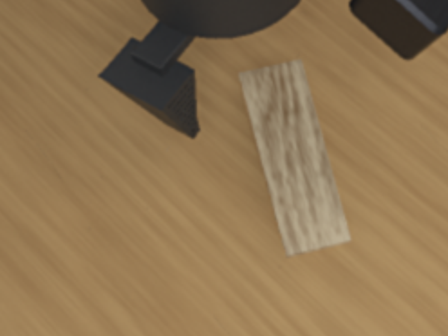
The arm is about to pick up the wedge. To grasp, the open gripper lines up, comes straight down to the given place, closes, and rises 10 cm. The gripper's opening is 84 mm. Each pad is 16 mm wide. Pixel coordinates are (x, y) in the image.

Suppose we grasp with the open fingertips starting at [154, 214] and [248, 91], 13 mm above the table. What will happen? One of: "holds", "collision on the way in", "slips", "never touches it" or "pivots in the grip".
collision on the way in
